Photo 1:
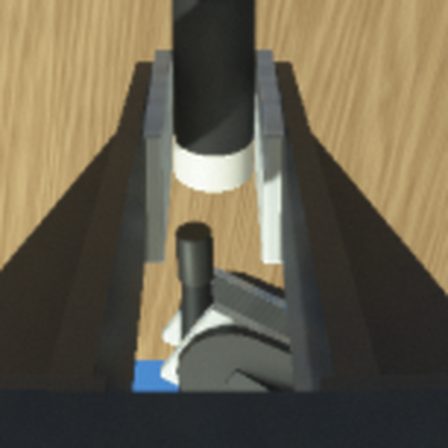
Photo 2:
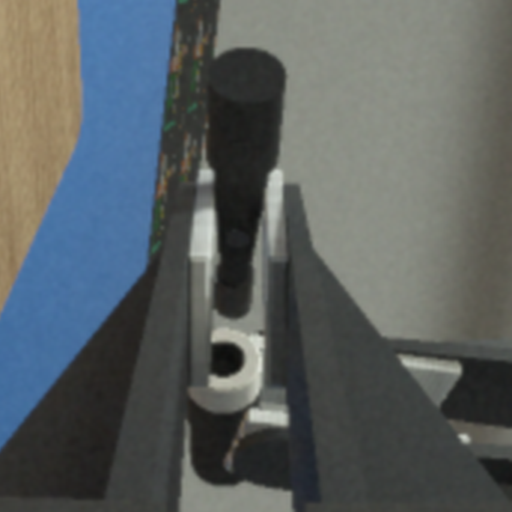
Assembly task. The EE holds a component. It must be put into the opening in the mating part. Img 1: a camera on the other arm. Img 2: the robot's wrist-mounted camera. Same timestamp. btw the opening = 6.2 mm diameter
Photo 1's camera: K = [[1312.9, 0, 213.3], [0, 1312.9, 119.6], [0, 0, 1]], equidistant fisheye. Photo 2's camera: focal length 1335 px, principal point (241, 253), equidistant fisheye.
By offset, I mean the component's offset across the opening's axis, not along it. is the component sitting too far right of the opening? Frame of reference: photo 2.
yes
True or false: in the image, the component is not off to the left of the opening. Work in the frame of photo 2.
True
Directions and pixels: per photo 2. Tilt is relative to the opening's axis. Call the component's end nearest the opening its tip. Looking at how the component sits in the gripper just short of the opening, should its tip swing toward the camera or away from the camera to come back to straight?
Its tip should swing 2° toward the camera.
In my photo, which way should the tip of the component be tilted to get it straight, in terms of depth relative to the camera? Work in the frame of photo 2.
Toward the camera
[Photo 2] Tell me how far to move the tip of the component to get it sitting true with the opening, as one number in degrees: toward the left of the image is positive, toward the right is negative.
-2°
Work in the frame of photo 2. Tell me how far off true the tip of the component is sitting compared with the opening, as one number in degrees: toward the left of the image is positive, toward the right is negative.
2°
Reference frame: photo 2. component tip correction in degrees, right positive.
2
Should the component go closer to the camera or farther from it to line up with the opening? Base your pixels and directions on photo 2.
Closer
